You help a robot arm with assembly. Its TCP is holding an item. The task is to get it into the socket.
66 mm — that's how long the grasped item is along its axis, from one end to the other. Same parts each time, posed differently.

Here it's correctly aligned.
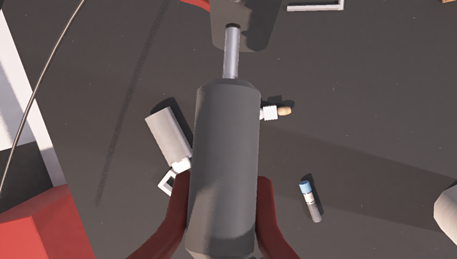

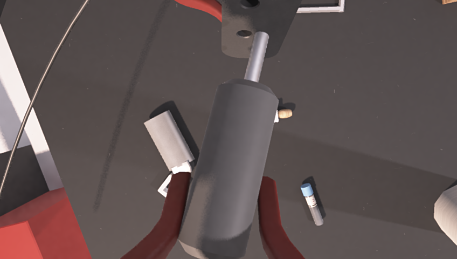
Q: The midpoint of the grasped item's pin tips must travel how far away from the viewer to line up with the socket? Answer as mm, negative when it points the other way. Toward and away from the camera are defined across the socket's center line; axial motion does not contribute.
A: -5

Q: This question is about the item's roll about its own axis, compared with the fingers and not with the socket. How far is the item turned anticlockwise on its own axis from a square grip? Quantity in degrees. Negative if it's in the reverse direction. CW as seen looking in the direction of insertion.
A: 0

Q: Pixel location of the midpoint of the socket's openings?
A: (246, 20)

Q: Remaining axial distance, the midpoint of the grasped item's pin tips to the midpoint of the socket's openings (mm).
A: 7 mm
